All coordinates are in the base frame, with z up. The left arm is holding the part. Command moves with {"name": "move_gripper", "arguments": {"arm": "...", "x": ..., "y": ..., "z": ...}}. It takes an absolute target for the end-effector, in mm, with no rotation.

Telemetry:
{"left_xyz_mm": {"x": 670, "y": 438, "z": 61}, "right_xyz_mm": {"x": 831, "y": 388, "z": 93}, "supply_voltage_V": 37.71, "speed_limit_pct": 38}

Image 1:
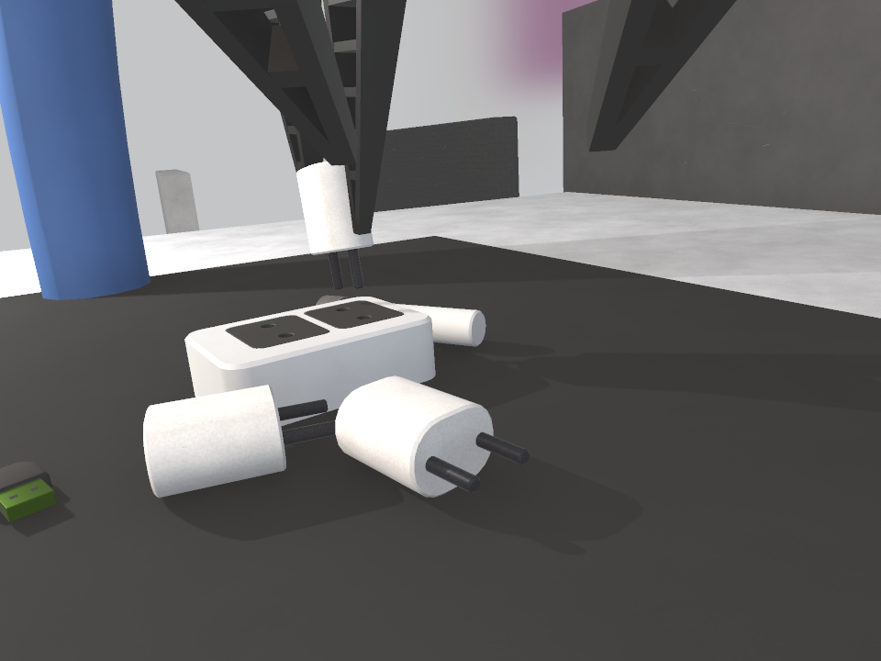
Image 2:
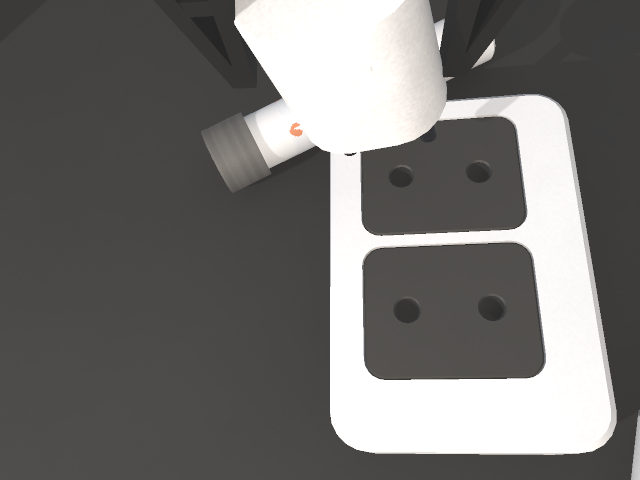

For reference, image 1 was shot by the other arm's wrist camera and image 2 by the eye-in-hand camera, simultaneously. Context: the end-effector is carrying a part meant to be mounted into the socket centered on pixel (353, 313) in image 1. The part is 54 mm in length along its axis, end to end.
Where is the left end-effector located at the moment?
{"x": 670, "y": 438, "z": 61}
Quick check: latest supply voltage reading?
37.71 V
